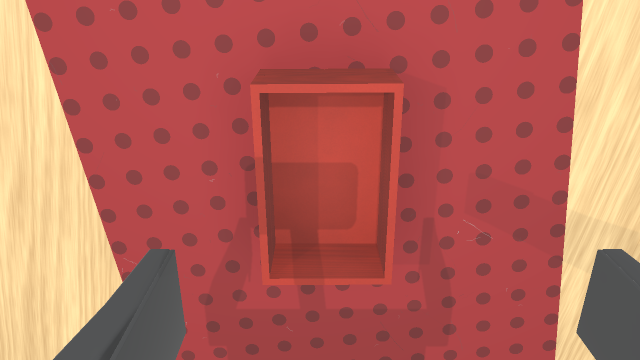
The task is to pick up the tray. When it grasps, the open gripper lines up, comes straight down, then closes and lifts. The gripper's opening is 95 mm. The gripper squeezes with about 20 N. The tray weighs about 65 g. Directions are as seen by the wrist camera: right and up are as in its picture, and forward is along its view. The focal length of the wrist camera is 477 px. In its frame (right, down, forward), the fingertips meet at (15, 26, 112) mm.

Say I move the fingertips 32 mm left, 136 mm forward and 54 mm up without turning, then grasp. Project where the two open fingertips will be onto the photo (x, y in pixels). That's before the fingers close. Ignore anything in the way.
(196, 126) and (378, 126)

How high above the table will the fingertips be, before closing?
16 mm

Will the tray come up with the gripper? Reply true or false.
false
